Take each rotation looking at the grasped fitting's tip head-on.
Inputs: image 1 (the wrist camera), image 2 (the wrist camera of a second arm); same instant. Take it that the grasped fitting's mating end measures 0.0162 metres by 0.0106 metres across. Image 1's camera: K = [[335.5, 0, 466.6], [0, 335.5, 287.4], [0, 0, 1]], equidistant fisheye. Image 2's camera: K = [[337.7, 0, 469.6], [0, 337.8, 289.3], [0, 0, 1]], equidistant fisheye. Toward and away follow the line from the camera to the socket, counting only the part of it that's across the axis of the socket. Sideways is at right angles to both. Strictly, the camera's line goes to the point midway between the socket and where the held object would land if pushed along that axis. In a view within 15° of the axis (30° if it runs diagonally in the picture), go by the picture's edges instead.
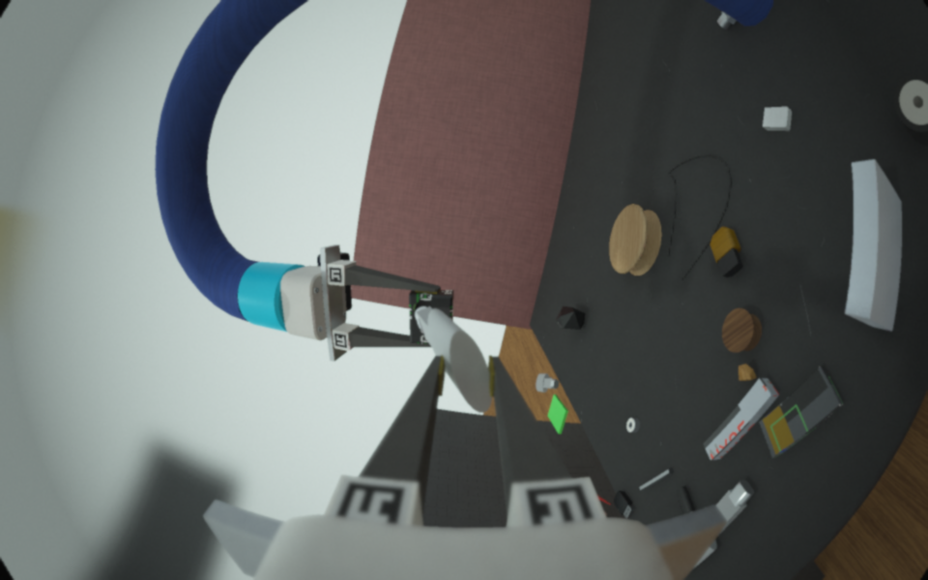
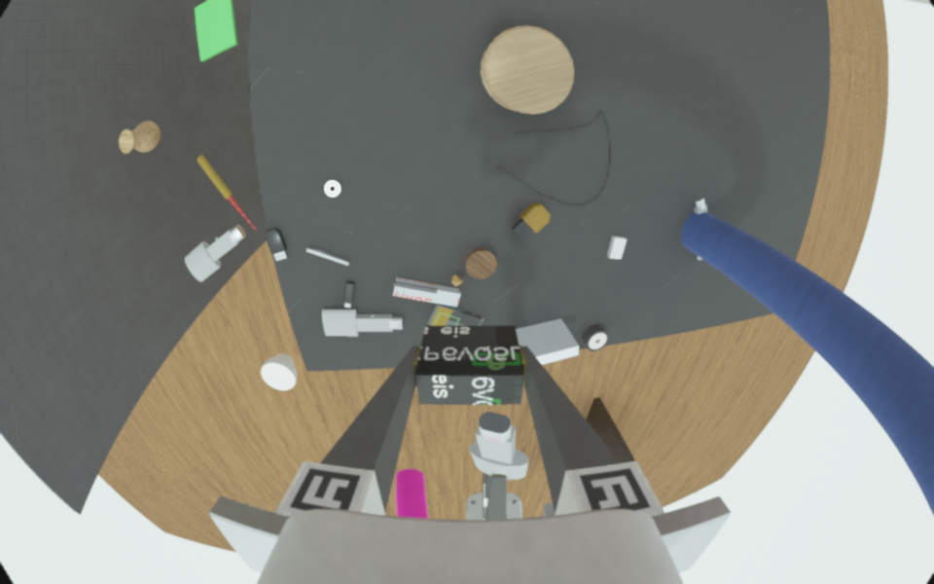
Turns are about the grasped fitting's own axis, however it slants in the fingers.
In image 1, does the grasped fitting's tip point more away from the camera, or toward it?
away

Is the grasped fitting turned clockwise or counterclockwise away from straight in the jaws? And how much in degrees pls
clockwise, 18°
